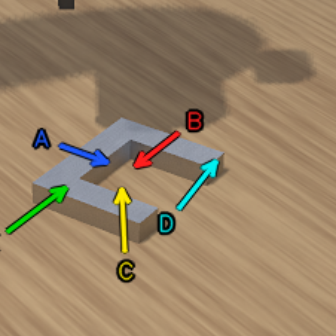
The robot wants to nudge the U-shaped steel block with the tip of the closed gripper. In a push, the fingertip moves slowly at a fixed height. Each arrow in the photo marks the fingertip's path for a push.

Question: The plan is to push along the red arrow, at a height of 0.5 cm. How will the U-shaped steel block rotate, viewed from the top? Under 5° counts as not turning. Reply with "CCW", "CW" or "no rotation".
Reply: no rotation
